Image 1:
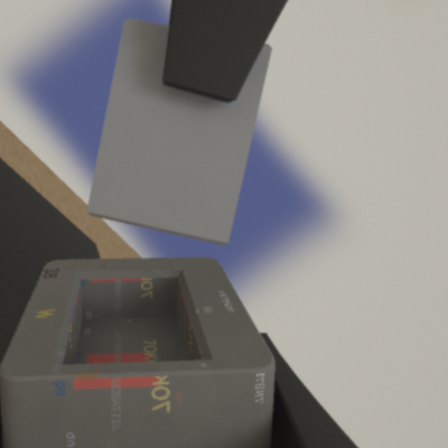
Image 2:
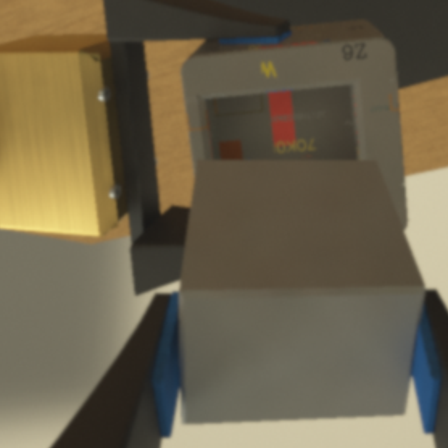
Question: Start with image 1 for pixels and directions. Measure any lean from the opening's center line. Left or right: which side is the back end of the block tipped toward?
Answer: Right
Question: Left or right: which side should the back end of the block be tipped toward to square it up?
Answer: Left
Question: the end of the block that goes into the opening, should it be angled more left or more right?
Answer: right
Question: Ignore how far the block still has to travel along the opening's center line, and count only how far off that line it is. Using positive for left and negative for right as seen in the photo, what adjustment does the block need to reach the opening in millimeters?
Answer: +8 mm
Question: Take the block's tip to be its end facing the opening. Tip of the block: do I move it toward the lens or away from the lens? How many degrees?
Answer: Away from the lens, 4°
